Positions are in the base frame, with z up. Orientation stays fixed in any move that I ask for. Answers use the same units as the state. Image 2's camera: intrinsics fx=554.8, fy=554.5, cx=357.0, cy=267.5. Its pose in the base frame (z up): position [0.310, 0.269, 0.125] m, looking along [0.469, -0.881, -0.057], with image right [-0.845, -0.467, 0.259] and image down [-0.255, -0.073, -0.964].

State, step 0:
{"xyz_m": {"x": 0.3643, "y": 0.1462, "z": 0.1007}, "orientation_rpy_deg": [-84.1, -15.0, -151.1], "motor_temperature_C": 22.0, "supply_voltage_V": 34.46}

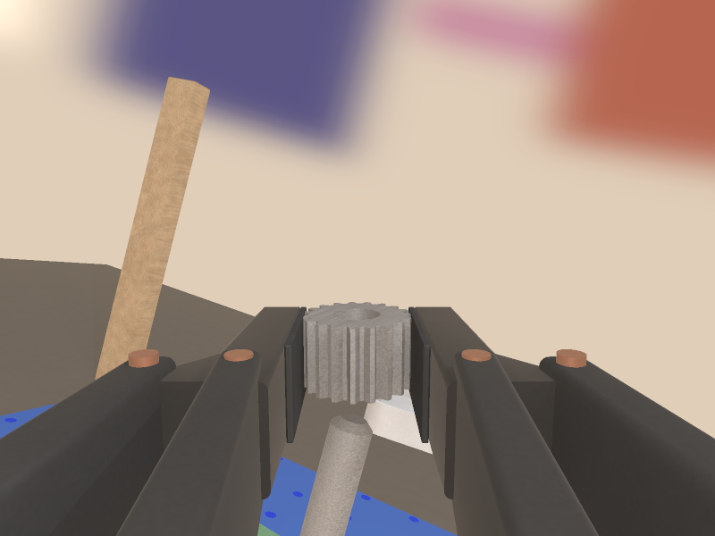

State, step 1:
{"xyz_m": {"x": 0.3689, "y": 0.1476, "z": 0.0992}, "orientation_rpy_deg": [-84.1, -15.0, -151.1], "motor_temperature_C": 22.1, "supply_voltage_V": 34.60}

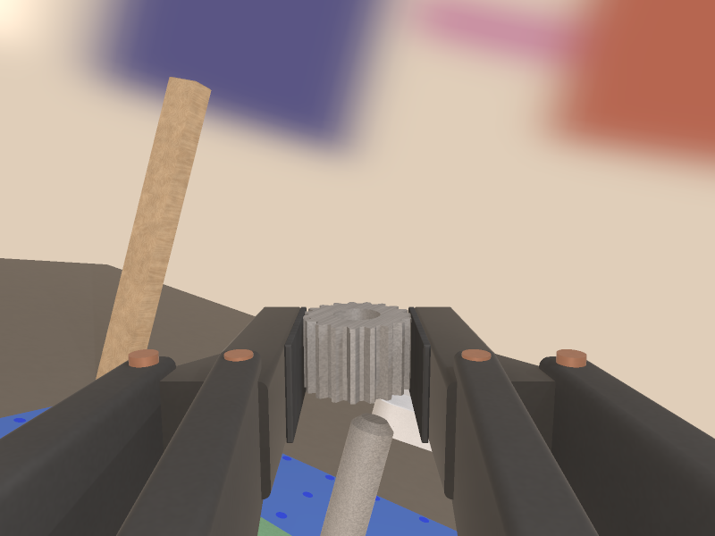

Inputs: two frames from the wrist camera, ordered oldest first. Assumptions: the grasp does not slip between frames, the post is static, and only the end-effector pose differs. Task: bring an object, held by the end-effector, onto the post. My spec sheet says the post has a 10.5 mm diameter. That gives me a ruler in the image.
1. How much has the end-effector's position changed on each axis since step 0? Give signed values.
{"x": 0.0046, "y": 0.0014, "z": -0.0015}
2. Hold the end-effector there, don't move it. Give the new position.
{"x": 0.3689, "y": 0.1476, "z": 0.0992}
